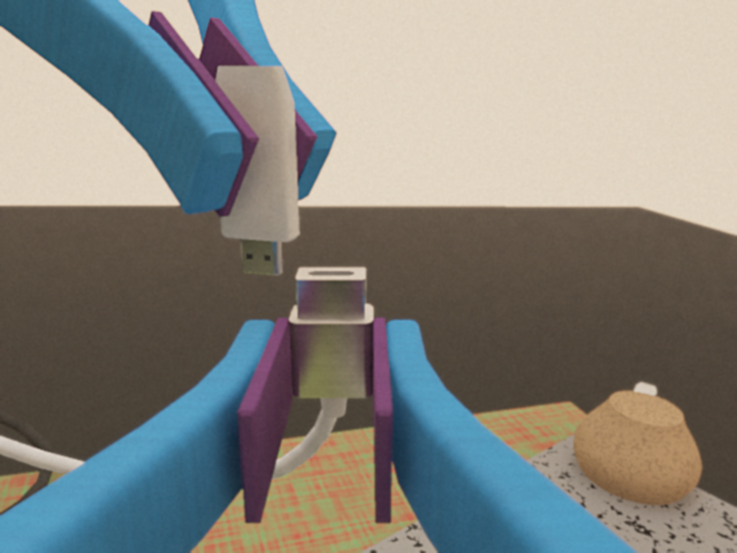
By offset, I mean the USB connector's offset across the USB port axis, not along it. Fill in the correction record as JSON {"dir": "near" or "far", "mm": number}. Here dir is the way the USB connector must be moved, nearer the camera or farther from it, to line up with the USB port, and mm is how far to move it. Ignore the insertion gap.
{"dir": "near", "mm": 1.7}
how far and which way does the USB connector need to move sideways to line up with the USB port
13.0 mm right
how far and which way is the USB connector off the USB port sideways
13.0 mm left
